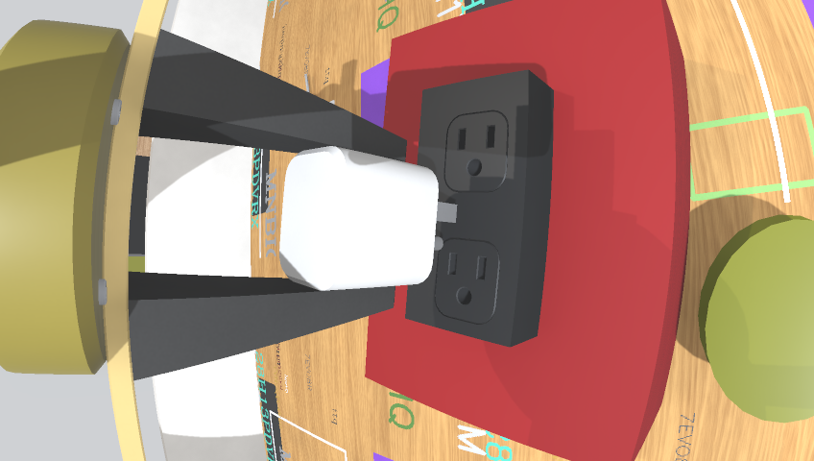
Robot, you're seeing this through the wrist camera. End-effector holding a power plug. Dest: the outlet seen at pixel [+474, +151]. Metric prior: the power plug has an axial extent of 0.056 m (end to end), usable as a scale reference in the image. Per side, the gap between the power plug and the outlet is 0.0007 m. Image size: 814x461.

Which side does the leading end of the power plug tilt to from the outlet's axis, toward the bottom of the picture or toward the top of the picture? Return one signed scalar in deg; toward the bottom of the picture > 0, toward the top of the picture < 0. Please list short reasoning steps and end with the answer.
Leading end at (440, 227)
50 mm back along its center line: (324, 218)
If it were straight, that would be at (324, 218)
The difference has a component of 0.0 px toward the top of the picture
At about 3.64 px/mm, that's 0.0 / 3.64 = 0.0 mm
Its rear end leans asin(0.0 / 50) = 0° that way
Final answer: 0

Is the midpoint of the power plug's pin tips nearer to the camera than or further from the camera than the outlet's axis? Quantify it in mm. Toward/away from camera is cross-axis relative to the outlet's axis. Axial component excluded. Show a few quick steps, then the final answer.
Leading end at (440, 227), outlet at (474, 151)
Gap along the axis ≈ 6.1 mm
Pushed straight in, it lands at (450, 228)
Its miss has a component of 8.5 px further from the camera
Scale that way ≈ 2.2 px/mm
Offset = 8.5 / 2.2 = 3.9 mm
Final answer: further, 3.9 mm

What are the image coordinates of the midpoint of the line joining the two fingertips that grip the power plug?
(391, 223)

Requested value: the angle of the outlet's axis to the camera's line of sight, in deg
36 degrees
